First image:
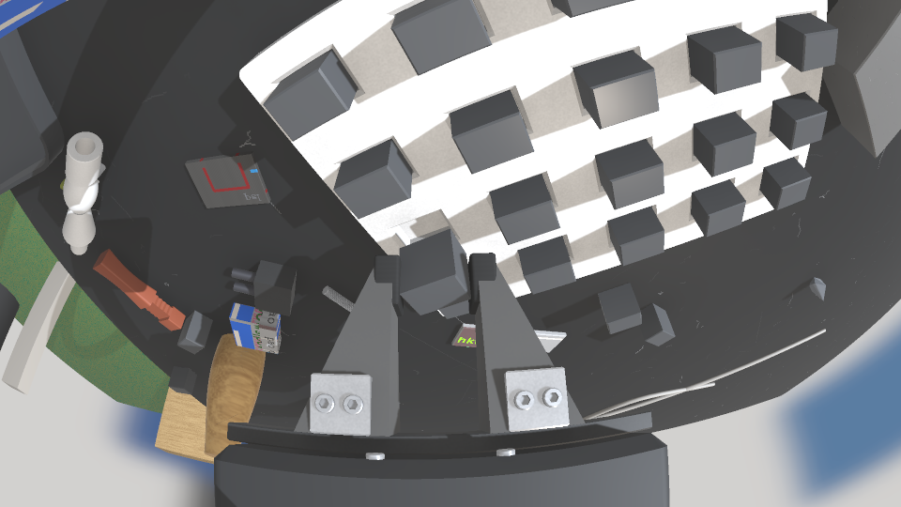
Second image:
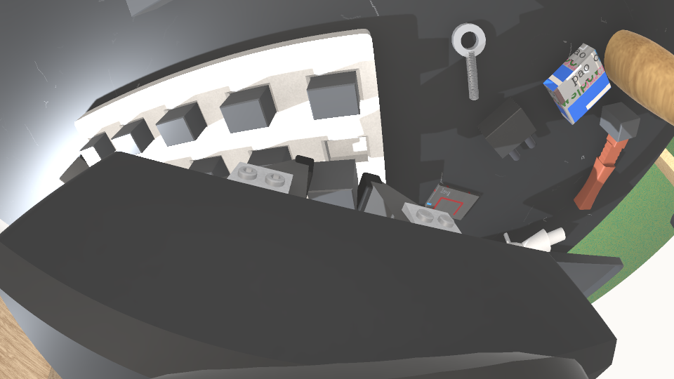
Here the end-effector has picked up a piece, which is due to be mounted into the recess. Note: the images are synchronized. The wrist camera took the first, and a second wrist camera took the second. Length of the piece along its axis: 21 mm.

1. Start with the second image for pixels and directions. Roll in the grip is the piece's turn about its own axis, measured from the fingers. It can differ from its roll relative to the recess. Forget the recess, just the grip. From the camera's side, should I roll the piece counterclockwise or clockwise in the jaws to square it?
clockwise
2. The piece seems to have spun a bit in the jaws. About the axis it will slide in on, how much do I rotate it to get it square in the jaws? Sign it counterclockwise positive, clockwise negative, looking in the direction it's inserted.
-25°
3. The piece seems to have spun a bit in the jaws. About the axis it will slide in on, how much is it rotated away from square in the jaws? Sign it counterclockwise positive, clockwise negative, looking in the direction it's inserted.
25°
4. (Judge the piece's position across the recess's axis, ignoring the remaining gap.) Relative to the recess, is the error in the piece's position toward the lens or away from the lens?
Away from the lens
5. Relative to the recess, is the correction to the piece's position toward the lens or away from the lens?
Toward the lens
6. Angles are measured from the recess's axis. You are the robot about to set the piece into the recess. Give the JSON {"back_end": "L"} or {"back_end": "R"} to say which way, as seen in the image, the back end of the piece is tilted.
{"back_end": "L"}
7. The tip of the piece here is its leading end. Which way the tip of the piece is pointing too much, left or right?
It points too much to the right.
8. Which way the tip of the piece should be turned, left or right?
It should be turned to the left.
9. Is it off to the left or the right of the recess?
left
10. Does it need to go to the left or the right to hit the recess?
right
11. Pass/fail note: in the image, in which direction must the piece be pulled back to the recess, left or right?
Right
